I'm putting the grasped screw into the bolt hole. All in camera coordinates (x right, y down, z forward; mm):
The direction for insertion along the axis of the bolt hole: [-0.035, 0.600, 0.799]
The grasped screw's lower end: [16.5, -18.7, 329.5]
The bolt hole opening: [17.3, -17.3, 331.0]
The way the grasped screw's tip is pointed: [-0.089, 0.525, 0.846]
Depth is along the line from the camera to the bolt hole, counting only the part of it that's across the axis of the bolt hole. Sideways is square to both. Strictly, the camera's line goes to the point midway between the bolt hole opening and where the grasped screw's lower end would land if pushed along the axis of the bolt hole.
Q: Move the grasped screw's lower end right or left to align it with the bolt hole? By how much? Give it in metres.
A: right, 0.0009 m
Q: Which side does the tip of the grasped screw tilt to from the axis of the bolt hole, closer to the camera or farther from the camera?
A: farther
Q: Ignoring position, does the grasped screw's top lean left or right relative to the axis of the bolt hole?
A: right
